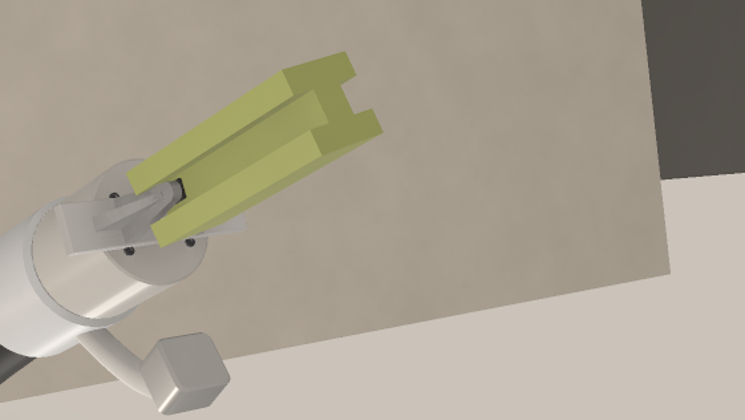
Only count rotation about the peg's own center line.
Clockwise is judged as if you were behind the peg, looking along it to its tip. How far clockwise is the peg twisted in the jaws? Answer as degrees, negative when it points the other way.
11
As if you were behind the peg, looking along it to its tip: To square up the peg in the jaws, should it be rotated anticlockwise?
Yes
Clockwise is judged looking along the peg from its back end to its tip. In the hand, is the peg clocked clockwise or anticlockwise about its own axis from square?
Clockwise
